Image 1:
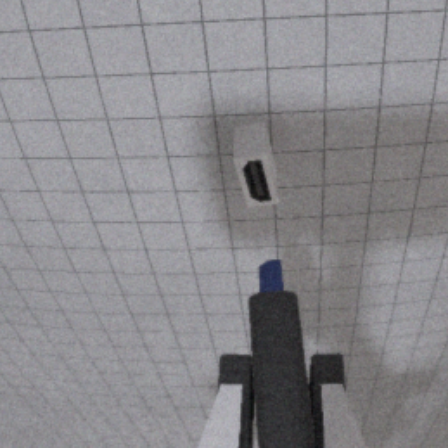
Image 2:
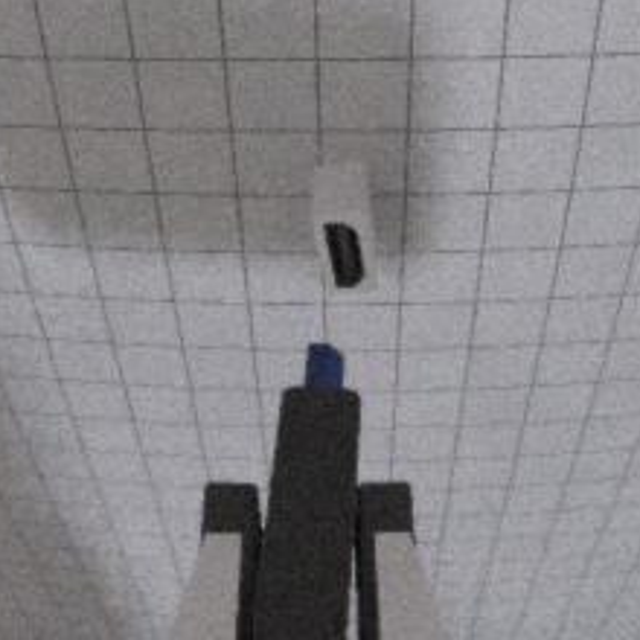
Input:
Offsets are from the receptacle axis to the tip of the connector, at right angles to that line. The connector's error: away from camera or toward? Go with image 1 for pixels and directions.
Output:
Away from the camera.
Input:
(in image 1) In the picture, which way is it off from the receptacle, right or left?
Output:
right
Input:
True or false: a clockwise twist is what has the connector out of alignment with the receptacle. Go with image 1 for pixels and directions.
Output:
True
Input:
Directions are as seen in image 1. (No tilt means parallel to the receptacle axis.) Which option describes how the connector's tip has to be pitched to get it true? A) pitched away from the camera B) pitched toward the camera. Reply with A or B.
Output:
A
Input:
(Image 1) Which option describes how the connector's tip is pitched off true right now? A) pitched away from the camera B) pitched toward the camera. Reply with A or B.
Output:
B
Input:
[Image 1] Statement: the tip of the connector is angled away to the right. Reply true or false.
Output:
false
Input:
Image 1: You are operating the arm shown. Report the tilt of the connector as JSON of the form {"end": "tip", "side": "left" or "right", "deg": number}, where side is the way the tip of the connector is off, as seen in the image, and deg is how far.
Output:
{"end": "tip", "side": "left", "deg": 2}
